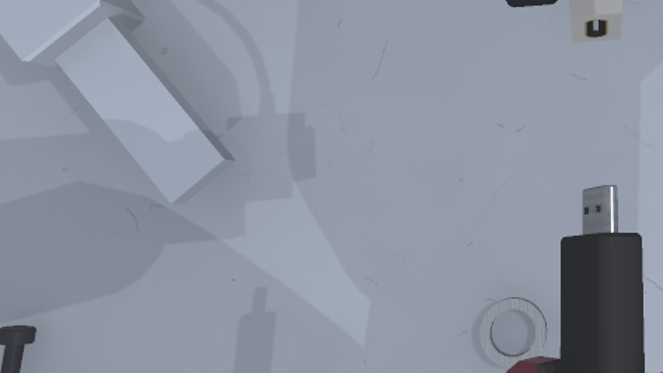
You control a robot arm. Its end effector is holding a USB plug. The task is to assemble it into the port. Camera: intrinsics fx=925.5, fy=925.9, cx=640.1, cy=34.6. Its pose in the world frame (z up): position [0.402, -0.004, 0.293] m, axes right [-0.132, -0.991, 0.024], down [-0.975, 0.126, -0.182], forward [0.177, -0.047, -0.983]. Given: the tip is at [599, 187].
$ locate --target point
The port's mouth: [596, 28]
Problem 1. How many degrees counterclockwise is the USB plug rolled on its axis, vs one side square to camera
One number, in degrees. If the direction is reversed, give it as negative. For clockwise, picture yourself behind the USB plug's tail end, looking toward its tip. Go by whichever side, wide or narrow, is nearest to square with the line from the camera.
-28
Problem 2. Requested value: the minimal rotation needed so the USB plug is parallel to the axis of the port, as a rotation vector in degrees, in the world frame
[1, 2, 4]
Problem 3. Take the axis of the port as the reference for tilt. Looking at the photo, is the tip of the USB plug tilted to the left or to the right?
To the right.
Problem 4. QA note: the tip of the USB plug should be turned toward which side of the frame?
Left
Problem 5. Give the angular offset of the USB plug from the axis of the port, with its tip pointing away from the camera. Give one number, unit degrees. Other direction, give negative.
-2
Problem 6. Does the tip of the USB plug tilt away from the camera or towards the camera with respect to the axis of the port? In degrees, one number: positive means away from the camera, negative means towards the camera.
-2
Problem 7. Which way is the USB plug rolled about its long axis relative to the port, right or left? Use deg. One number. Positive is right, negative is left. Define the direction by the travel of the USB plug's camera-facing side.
28
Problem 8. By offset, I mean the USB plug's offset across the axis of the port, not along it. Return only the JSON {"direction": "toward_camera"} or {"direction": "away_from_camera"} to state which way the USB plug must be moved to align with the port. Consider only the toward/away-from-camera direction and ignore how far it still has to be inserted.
{"direction": "toward_camera"}
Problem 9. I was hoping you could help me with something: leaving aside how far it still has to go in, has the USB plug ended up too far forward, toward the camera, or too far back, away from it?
back
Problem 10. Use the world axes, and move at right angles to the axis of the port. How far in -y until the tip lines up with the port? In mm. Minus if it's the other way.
1.5
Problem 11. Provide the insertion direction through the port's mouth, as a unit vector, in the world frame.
[0.99, -0.04, -0.11]
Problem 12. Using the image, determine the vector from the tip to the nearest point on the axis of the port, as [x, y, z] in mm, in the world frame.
[0.3, -1.5, 3.8]
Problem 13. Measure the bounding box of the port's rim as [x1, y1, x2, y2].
[586, 19, 606, 36]
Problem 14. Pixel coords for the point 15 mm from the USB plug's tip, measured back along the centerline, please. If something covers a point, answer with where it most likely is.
[600, 291]
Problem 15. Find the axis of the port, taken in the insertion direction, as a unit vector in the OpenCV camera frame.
[-0.09, -0.95, 0.28]
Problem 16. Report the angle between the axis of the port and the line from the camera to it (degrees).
73
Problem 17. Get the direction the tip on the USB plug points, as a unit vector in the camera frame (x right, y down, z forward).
[-0.02, -0.97, 0.25]
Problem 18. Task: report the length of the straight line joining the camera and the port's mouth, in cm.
14.2 cm
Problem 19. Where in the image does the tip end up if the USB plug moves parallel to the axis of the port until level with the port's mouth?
[587, 36]
